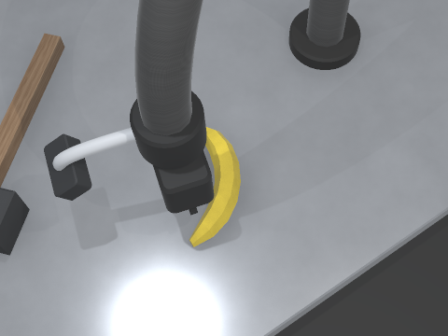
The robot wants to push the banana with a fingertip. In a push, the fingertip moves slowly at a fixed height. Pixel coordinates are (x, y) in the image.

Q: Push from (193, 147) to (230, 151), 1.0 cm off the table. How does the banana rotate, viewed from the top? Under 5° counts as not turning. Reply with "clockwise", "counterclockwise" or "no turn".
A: clockwise
